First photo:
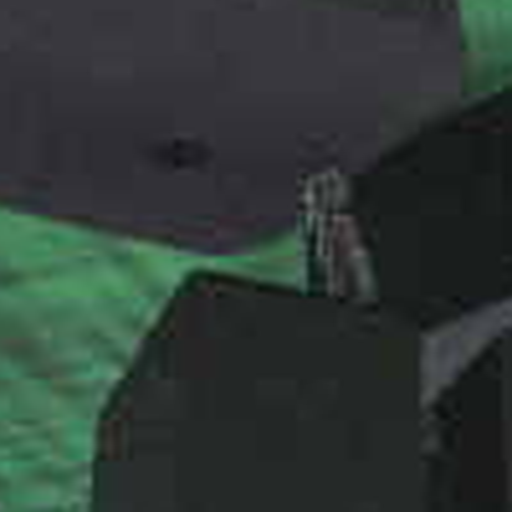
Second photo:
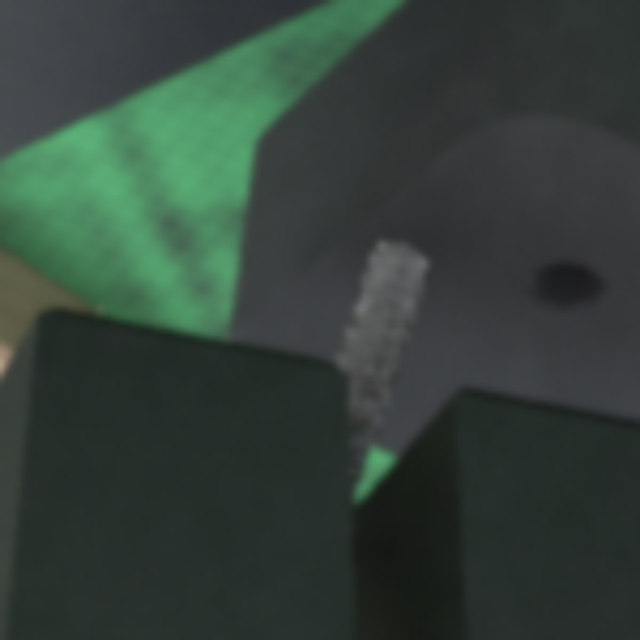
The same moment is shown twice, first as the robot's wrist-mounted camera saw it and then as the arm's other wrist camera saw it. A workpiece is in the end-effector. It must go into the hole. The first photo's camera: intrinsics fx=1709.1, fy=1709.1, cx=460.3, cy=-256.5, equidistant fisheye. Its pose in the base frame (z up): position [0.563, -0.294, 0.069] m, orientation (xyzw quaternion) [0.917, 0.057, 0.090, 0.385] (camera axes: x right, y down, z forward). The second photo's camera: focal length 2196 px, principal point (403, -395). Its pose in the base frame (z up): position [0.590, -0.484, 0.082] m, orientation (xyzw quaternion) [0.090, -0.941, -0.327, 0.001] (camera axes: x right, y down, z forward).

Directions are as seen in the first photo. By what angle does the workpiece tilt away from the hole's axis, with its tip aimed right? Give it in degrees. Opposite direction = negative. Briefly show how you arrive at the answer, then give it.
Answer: Tip at (320, 181)
10 mm back along its center line: (363, 324)
If it were straight, that would be at (332, 321)
The difference has a component of 31.3 px right
At about 16.27 px/mm, that's 31.3 / 16.27 = 1.9 mm
Its tail end leans asin(1.9 / 10) = 11° that way, so its tip points left
Answer: -11
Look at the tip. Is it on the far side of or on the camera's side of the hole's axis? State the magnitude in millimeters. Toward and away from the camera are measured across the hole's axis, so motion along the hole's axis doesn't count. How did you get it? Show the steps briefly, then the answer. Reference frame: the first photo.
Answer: The first photo: tip at (320, 181), hole at (180, 158)
The second photo: tip at (400, 263), hole at (566, 287)
Let g be the gap along the axis, d the offset away from the first photo's camera, and s the offset to the right in the first photo
s ≈ 8.8 mm
In the first photo it looks 1.7 mm out along the axis: 0.86 g + 0.51 d - 0.02 s = 1.7
In the second photo it looks -1.0 mm out along the axis: 0.82 g - 0.57 d - 0.06 s = -1.0
Solving: g = 0.9 mm, d = 2.1 mm
Answer: far side, 2.1 mm
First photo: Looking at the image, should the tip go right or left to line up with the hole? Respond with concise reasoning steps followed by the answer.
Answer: Tip at (320, 181), hole at (180, 158)
Gap along the axis ≈ 0.9 mm
Pushed straight in, it lands at (318, 168)
Its miss has a component of 137.3 px right
Scale that way ≈ 15.65 px/mm
Offset = 137.3 / 15.65 = 8.8 mm
Answer: left
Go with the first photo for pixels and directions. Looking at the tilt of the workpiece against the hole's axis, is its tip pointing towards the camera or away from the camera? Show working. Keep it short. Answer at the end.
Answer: If it were straight, the workpiece would be seen about 61° from end-on
It's seen about 69° from end-on
Its tail end leans 69 - 61 = 8° away from the camera, so its tip points towards the camera
Answer: towards
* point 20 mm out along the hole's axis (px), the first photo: (193, 454)
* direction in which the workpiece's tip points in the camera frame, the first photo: [-0.30, -0.78, 0.55]
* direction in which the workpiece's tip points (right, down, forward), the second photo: [0.24, -0.48, 0.85]
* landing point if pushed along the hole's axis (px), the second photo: (401, 248)
